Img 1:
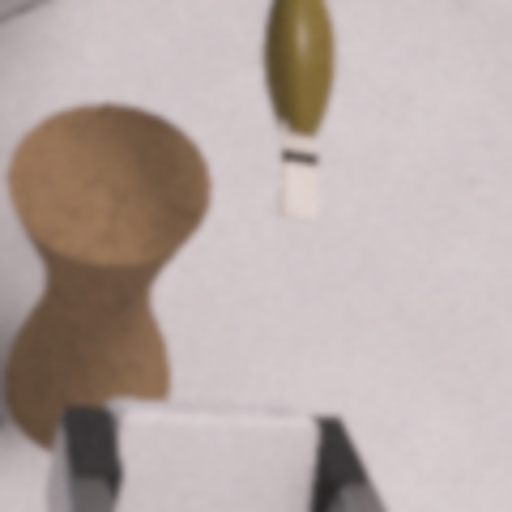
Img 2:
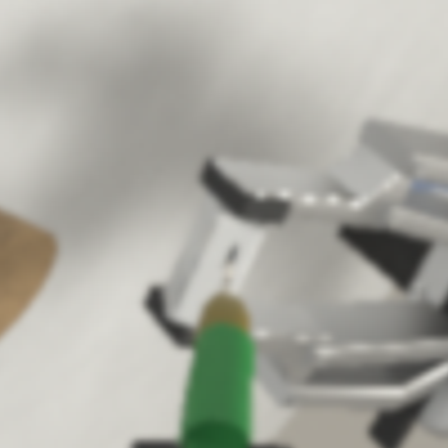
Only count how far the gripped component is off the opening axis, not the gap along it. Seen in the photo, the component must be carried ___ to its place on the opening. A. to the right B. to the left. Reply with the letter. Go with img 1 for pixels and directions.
B
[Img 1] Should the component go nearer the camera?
Yes
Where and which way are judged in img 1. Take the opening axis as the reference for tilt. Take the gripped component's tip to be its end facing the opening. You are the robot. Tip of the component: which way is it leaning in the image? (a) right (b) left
a
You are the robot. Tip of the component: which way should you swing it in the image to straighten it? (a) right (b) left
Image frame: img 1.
b
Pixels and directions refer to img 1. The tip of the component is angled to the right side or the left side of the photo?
It is angled to the right side.
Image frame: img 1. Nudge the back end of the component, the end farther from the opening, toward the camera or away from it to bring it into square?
Toward the camera
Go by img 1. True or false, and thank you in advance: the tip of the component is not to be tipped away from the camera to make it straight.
False
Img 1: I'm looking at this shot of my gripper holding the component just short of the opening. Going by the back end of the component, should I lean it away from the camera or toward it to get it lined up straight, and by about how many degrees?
Toward the camera, 8°
